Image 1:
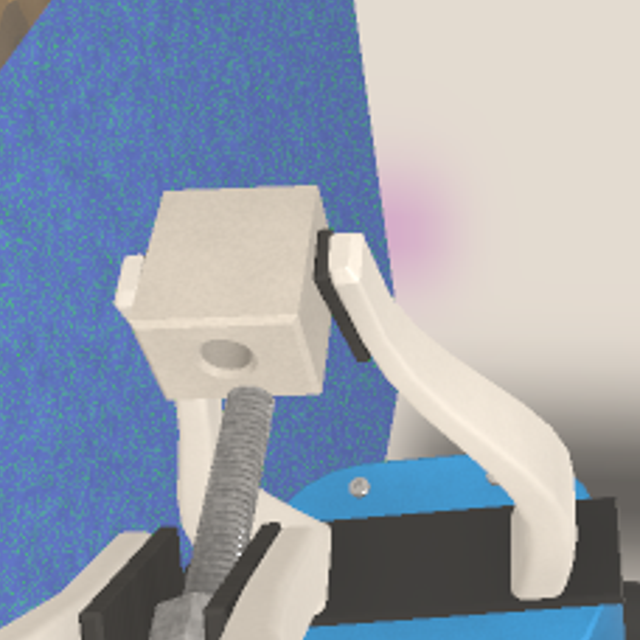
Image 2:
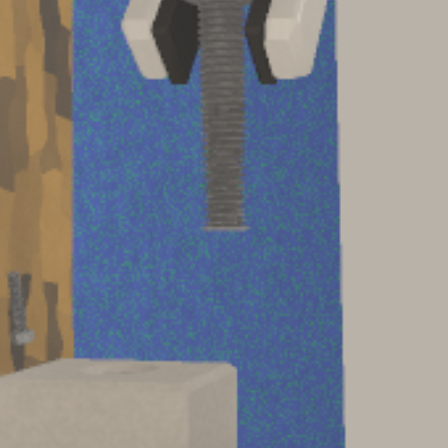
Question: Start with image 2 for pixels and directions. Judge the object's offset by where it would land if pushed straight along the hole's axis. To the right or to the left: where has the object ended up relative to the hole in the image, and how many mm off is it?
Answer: To the right, 12.3 mm

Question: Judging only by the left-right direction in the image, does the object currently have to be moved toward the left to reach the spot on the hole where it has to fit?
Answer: Yes

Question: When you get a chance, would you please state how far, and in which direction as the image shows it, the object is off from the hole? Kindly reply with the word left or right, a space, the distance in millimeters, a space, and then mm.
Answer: right 12.3 mm

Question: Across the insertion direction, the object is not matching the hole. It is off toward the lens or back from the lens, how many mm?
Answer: Back from the lens, 8.4 mm.

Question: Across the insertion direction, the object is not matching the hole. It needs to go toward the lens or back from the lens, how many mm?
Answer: Toward the lens, 8.4 mm.

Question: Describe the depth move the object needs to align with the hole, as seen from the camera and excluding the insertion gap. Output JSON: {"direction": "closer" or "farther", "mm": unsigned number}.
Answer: {"direction": "closer", "mm": 8.4}
